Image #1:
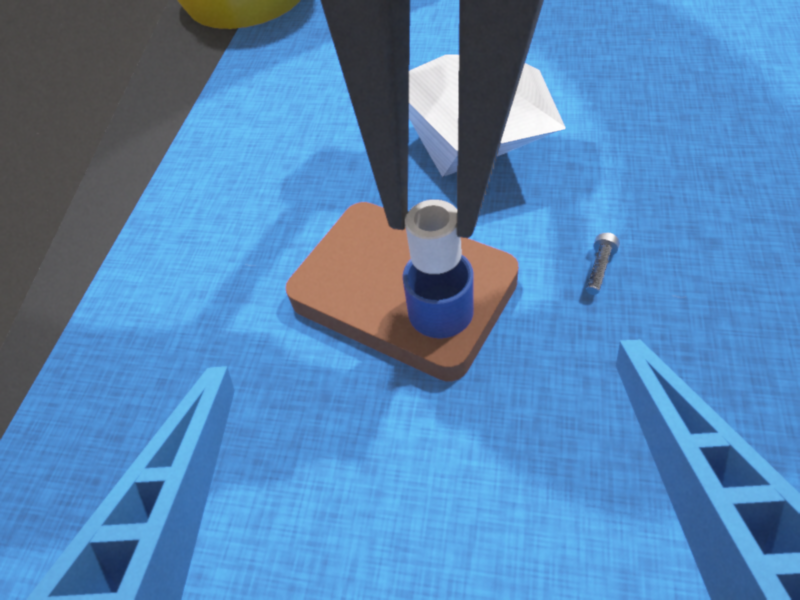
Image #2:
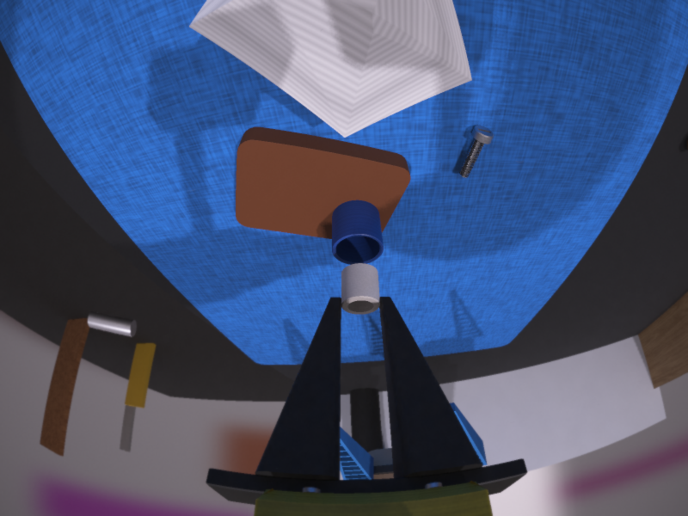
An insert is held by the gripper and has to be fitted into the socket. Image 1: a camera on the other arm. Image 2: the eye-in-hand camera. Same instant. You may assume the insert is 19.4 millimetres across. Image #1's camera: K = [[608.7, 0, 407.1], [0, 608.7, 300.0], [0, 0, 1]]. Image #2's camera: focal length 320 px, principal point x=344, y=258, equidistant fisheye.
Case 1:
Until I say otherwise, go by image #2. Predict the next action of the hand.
It's lined up and straight, so push it straight in.

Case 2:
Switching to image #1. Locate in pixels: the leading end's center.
x=435, y=253

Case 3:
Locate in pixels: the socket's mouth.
x=437, y=274

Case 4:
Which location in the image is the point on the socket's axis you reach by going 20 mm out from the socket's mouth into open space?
x=434, y=241

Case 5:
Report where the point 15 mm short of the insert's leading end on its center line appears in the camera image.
x=432, y=226

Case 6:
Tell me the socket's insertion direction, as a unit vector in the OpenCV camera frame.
[0.09, 0.58, 0.81]

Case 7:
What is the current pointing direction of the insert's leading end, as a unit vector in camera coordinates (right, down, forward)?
[0.11, 0.60, 0.80]

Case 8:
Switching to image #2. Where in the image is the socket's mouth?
x=357, y=250

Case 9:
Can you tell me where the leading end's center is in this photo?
x=359, y=273

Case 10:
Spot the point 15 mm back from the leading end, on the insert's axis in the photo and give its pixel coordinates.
x=360, y=298

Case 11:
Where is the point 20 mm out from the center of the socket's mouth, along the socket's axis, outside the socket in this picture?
x=359, y=282

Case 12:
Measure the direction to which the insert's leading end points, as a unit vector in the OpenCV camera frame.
[0.00, -0.81, 0.59]

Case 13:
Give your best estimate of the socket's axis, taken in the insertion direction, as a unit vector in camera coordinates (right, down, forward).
[-0.02, -0.81, 0.58]

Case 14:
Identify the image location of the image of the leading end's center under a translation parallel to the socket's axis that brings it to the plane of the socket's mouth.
x=358, y=252

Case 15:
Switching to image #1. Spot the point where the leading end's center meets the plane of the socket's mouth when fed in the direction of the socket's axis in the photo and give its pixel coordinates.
x=437, y=276
